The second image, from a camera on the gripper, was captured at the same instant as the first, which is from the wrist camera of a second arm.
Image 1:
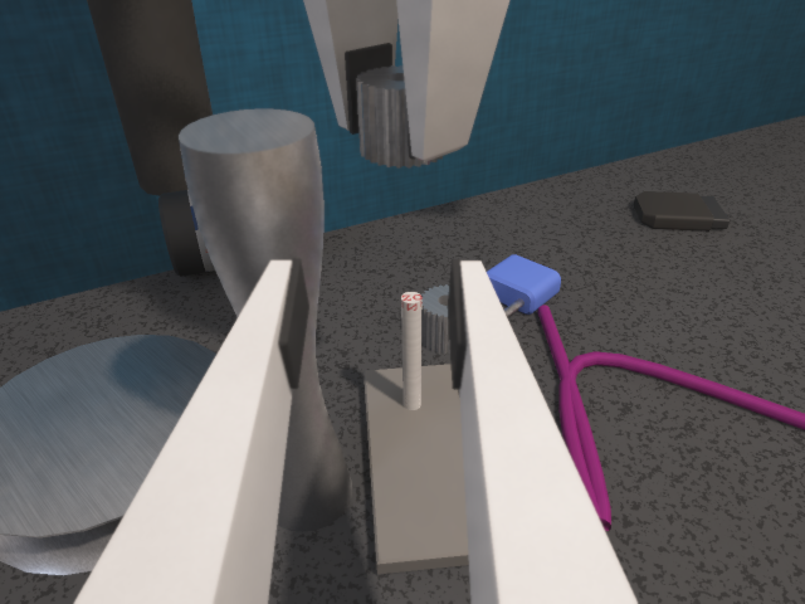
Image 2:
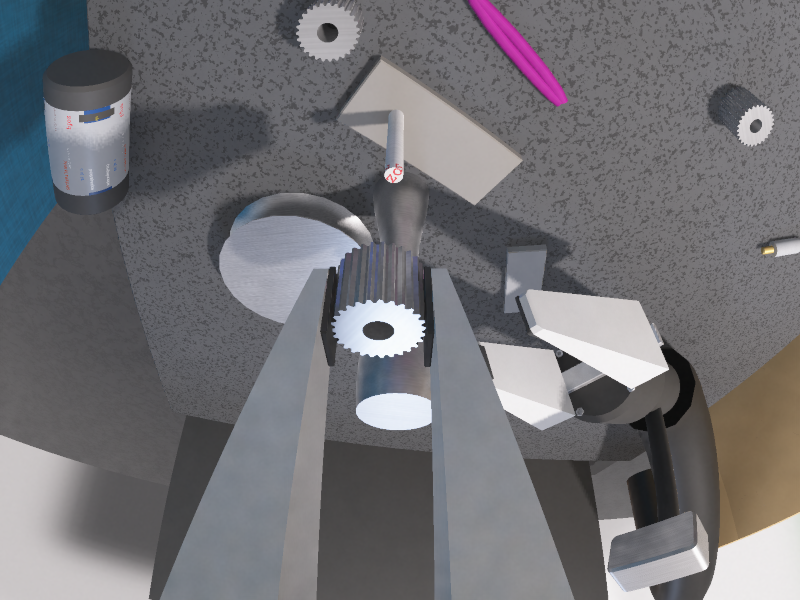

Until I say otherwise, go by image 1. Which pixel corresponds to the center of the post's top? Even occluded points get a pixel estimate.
(411, 297)
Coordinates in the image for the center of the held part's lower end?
(403, 150)
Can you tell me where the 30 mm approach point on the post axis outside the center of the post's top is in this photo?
(410, 219)
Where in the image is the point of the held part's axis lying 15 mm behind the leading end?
(402, 100)
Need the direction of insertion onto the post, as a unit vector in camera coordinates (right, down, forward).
[0.01, 0.82, 0.57]
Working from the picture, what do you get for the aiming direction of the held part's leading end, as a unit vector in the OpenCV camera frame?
[0.01, 0.81, 0.58]
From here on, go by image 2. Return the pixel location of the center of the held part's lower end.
(380, 273)
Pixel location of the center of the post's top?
(393, 175)
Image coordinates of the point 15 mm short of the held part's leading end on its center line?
(379, 312)
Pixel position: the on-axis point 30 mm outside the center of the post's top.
(391, 225)
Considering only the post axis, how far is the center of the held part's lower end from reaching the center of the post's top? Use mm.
52.0 mm
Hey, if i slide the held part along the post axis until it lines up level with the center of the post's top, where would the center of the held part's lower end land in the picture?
(386, 176)
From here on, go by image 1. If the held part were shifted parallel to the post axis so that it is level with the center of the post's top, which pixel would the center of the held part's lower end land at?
(405, 294)
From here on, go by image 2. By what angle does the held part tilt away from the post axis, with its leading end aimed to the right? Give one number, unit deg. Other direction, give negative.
-1
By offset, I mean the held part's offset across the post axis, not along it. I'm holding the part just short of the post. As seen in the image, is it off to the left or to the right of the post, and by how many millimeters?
To the left, 2.8 mm
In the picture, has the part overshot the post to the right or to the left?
It has overshot to the left.
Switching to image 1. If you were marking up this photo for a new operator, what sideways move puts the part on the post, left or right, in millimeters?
Right, 2.1 mm
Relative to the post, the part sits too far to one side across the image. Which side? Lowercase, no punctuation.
left
